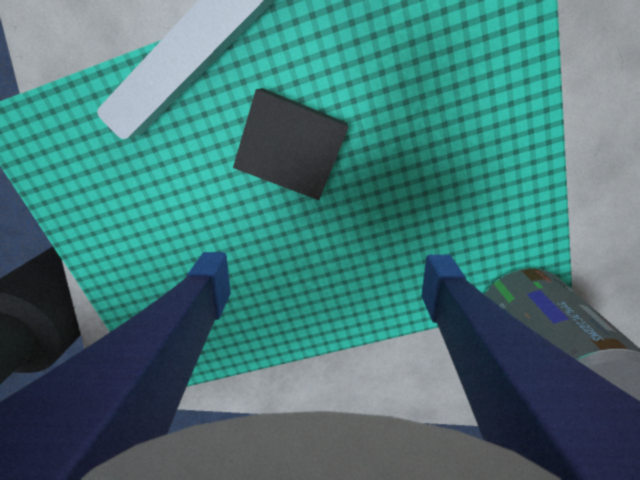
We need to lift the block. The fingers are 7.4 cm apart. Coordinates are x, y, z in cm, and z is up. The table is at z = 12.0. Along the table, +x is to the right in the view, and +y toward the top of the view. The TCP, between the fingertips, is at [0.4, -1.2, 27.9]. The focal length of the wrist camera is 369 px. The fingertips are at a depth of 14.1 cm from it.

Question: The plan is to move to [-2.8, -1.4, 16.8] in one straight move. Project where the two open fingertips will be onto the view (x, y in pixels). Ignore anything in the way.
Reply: [220, 195] and [333, 195]

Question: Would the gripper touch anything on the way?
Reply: No.

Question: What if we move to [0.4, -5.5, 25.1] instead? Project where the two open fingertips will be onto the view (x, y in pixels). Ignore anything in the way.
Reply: [250, 322] and [400, 324]

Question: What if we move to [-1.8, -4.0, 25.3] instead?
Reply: [202, 298] and [357, 300]
